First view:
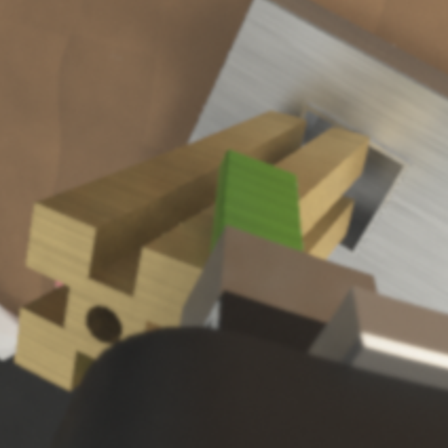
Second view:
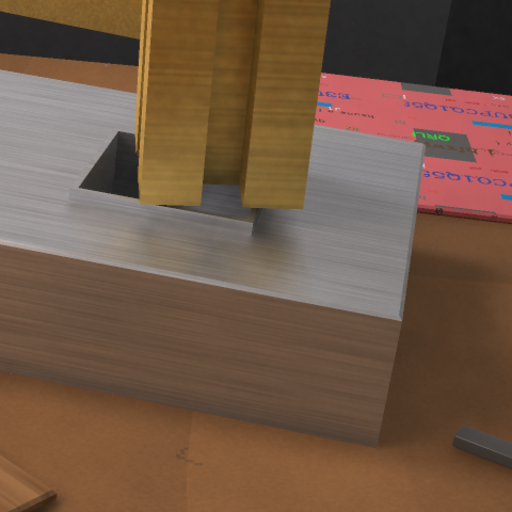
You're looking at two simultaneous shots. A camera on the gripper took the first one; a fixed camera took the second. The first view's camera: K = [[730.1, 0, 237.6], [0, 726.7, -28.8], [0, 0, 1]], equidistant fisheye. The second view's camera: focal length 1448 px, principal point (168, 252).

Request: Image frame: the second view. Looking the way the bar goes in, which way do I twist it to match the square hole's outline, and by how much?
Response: Clockwise, 15°
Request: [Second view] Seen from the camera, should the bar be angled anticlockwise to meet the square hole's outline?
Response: No
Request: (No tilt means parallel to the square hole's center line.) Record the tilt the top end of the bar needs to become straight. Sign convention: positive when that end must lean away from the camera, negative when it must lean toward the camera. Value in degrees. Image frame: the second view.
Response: 6°
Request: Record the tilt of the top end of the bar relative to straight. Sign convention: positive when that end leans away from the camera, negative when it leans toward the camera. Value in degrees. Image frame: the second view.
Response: -6°
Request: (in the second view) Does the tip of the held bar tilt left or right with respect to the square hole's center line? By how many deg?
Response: right, 2°
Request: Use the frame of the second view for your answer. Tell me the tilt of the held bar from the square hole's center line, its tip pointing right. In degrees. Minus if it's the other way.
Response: 2
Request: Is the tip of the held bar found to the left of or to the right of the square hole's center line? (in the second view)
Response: right
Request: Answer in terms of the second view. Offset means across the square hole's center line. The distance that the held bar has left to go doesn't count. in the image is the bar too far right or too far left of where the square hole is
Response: too far right
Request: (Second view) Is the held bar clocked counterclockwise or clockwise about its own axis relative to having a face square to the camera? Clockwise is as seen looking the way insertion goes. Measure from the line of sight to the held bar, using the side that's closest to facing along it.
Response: counterclockwise
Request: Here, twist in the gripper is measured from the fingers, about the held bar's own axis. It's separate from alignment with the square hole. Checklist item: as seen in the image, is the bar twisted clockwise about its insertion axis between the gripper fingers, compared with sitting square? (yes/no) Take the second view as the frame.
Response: No
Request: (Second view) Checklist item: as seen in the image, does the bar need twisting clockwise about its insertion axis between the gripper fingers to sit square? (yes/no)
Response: Yes
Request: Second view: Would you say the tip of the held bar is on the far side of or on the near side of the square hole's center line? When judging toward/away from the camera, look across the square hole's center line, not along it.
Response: near side
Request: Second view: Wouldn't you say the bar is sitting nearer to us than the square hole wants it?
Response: Yes
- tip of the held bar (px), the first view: (308, 172)
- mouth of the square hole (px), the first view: (330, 182)
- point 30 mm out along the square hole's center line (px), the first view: (294, 218)
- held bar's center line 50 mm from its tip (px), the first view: (248, 218)
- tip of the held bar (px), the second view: (215, 167)
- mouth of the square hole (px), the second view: (179, 172)
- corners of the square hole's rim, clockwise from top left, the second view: (118, 131), (271, 158), (247, 219), (78, 187)
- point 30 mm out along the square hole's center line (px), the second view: (197, 22)
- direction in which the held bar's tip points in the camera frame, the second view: [-0.07, 0.85, 0.52]
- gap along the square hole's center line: 2.4 mm
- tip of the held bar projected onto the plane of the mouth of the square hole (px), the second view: (213, 179)
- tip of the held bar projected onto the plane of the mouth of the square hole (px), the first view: (310, 170)
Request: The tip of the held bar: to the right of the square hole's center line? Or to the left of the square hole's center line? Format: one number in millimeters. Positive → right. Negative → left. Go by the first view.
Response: -6.1
